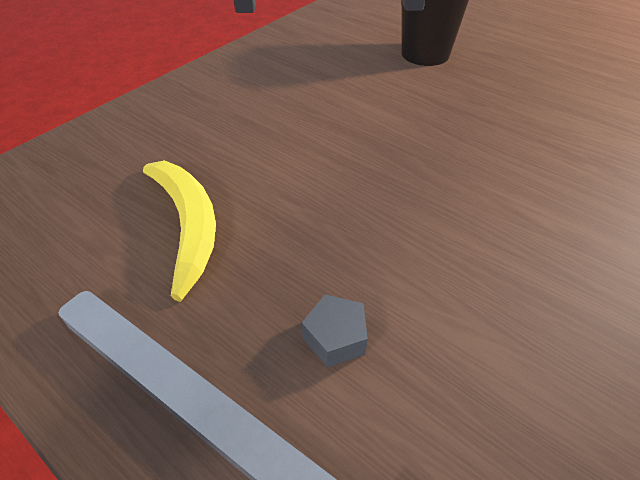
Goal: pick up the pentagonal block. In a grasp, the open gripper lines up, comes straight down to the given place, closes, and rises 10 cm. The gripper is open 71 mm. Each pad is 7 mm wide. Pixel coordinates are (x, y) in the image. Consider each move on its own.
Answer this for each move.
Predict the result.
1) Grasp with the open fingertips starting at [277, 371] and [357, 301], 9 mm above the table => It's held firmly, and lifts cleanly.
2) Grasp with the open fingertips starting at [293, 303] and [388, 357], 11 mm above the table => It's held firmly, and lifts cleanly.
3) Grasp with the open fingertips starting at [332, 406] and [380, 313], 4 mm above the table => It slips out as the fingers close.
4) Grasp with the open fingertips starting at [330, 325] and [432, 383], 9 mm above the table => A finger hits the pentagonal block on the way in.
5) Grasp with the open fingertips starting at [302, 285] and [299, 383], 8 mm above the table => A finger catches its edge, and pushes it aside.
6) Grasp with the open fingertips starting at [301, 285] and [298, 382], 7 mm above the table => It slips out as the fingers close.
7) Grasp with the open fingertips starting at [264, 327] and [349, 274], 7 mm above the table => The fingers miss it, and close on air.
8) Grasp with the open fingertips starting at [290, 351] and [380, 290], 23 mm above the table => The fingers miss it, and close on air.
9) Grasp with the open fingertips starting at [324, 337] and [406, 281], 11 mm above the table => A finger hits the pentagonal block on the way in.
